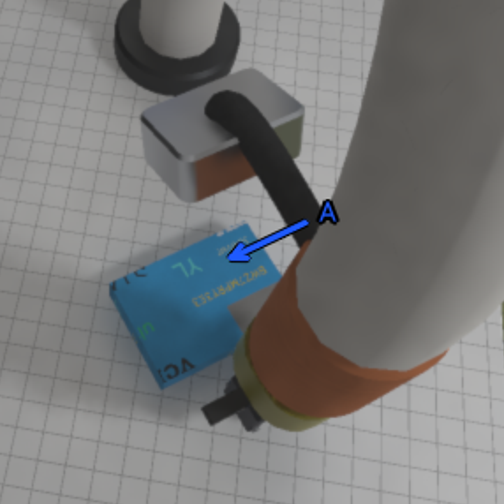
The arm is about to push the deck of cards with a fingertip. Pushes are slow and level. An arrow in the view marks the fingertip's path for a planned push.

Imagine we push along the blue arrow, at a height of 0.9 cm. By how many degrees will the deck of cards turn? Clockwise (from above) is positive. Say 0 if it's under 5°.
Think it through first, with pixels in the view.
The push goes from [305, 222] to [231, 257].
In the view, it goes mostly left.
The center of mass is at [204, 302].
The push's line passes above the center of mass.
Pushing left, above the center of mass, turns it counterclockwise.
Answer: -6
